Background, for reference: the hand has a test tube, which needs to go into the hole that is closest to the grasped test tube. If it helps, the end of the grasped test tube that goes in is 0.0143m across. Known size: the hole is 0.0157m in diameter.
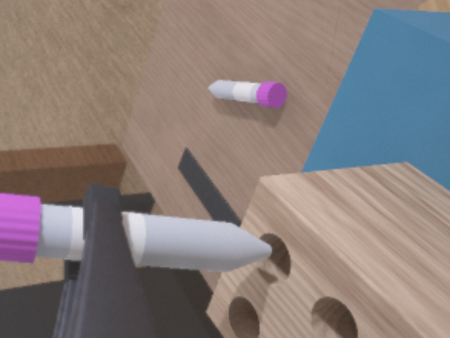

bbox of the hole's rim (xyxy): [254, 233, 290, 285]
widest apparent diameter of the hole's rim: 54 px
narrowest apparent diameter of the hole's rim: 35 px
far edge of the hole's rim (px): (255, 261)
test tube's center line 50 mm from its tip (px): (102, 236)
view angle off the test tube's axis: 61°
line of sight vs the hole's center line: 50°
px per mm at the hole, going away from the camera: 2.2
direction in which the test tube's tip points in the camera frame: [0.98, 0.10, 0.19]
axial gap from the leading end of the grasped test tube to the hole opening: 2 mm
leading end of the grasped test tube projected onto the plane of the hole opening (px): (274, 250)

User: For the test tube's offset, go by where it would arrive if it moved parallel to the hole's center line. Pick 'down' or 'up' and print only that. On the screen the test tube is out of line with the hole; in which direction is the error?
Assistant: up

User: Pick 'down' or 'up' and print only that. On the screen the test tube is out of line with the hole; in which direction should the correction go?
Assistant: down

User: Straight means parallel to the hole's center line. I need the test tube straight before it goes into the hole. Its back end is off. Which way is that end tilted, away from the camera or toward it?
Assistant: Away from the camera.

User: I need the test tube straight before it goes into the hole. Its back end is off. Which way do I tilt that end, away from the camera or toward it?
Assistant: Toward the camera.

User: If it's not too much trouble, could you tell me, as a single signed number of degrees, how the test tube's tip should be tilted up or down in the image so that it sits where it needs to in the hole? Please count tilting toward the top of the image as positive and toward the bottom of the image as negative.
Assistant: +13°

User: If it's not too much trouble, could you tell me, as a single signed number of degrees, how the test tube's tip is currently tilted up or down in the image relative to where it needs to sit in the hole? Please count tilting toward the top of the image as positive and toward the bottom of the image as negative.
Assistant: -13°
